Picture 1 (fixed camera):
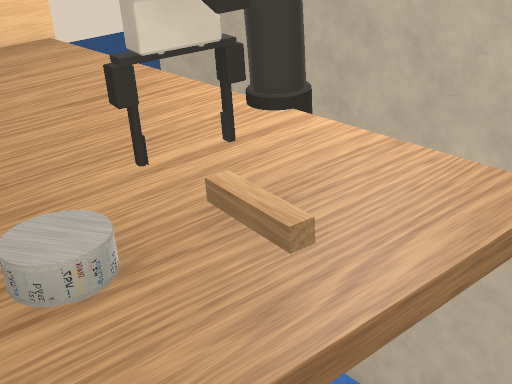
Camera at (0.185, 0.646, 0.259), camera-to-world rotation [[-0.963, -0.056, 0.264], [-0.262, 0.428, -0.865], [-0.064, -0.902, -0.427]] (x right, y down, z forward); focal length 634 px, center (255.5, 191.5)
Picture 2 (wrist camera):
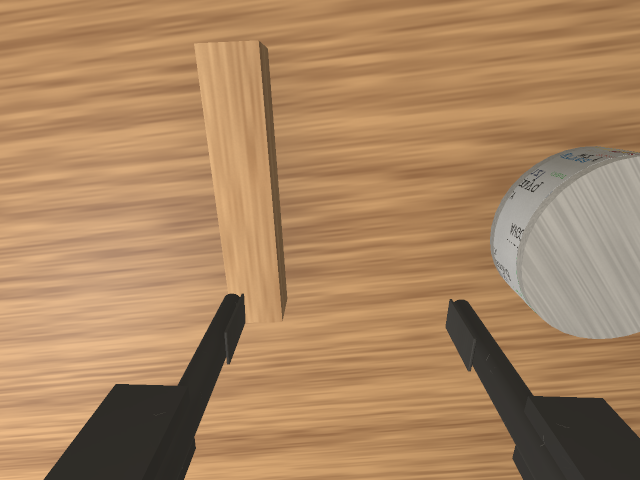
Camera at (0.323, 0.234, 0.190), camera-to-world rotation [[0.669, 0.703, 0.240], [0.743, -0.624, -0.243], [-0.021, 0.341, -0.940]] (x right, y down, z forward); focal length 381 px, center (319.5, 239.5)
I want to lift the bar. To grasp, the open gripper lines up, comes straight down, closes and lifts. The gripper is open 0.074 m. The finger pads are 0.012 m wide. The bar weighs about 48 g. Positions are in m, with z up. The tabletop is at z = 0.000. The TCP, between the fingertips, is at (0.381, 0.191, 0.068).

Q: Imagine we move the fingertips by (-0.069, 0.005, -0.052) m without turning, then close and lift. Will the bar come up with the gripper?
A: Yes.
